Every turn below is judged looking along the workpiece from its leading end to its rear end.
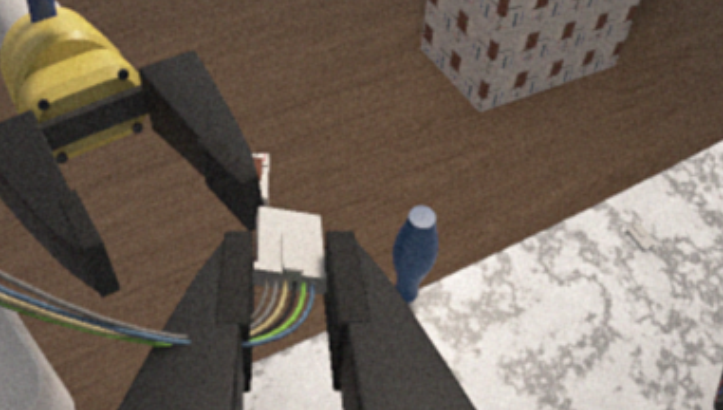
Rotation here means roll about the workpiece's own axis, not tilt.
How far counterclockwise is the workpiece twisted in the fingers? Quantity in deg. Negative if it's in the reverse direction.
11.7
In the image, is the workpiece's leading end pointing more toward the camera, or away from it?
away
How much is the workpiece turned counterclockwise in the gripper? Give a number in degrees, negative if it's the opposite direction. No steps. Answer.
11.7
